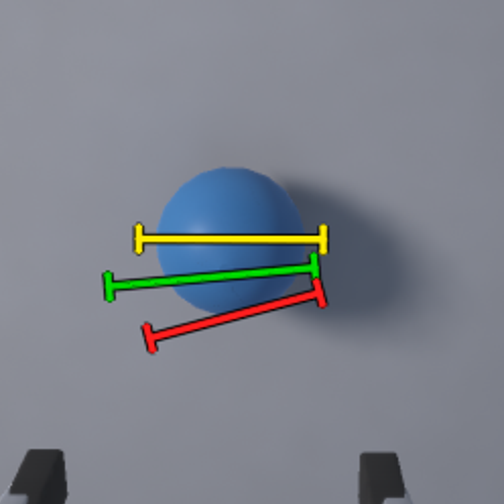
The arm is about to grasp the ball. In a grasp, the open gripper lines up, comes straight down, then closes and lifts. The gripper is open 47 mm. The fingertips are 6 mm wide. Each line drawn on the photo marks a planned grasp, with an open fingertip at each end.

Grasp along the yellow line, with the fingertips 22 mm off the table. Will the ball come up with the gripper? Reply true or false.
true
